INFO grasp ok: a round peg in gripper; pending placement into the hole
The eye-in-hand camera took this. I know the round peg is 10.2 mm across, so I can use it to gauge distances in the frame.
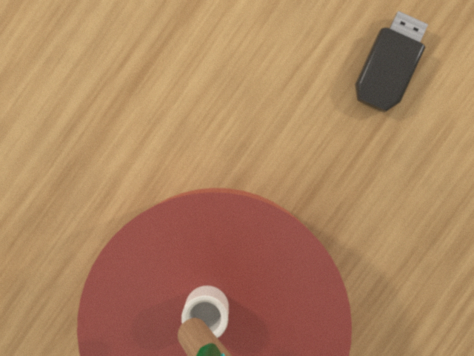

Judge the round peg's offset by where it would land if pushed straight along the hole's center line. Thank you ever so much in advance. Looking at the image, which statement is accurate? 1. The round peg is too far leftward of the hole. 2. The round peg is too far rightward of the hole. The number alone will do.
1
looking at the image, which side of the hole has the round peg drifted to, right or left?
left
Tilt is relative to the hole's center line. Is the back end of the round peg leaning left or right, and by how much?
Right, 22°
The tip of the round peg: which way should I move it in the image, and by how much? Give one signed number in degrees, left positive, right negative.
-22°
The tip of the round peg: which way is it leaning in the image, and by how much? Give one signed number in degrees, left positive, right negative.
22°
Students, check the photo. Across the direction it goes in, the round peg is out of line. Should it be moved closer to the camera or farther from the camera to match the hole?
Closer
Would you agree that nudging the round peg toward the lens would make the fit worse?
No
